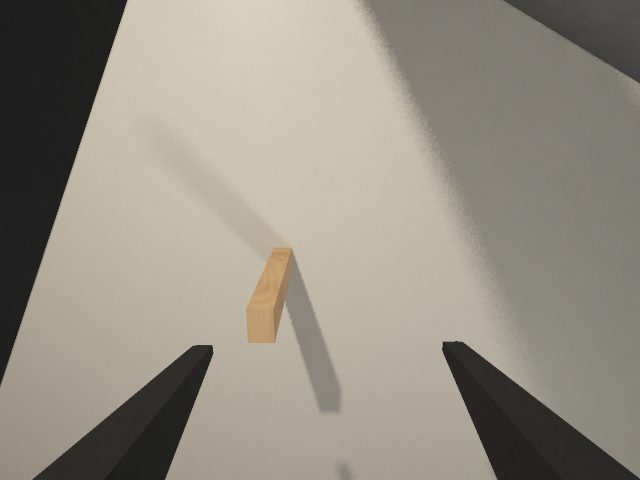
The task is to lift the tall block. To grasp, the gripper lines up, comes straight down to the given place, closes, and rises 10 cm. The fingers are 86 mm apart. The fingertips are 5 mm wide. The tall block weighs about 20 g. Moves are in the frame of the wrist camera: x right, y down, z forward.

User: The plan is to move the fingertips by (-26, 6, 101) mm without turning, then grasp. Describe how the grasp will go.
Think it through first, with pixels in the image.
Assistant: Open fingertips: (216, 313) and (350, 311)
Their height above the table: 74 mm
Way in: clear.
The fingers overlap it by 41 mm from their tips.
Width at the pads: 16 mm
Once gripped, the pads press on it head-on.
Weight: about 20 g
Center of mass: (274, 285), 10 mm horizontally from the middle of where it's gripped
The pads can hold that.
Answer: It's held firmly, and lifts cleanly.
